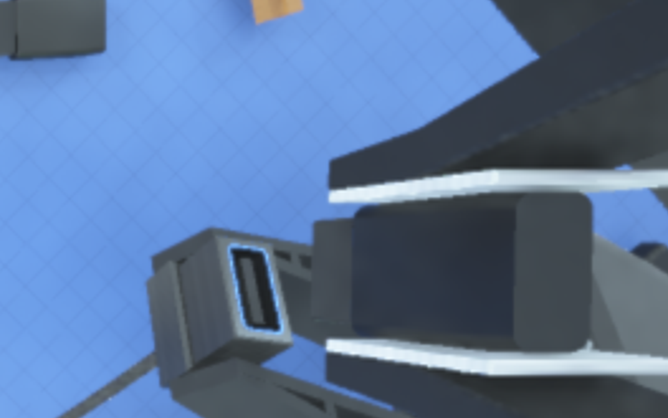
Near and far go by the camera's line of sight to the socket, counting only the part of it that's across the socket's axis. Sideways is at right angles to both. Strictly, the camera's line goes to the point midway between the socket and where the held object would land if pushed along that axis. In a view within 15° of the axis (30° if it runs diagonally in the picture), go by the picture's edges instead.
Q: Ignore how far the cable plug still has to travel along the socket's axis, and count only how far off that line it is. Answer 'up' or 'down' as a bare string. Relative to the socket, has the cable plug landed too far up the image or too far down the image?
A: down
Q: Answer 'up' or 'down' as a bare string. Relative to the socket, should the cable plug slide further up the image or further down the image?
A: up
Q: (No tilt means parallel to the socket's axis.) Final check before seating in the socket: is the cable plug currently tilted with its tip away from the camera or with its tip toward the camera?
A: It is tilted with its tip 22° away from the camera.
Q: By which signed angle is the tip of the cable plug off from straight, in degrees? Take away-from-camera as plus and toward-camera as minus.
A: +22°
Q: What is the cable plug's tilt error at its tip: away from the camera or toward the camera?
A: The tip is off by 22° away from the camera.
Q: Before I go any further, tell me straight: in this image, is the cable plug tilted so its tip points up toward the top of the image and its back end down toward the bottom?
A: Yes
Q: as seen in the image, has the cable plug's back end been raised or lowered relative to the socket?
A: it's been lowered.
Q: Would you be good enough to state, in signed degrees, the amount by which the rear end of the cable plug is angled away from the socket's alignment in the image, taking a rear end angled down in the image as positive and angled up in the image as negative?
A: +20°
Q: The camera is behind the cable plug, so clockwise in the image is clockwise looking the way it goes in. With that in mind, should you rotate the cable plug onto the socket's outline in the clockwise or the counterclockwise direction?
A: Rotate it in the clockwise direction.
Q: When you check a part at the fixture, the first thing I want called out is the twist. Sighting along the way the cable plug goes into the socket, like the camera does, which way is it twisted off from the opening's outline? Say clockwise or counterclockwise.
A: counterclockwise
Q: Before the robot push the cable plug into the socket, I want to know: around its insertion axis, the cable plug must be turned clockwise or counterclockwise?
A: Clockwise
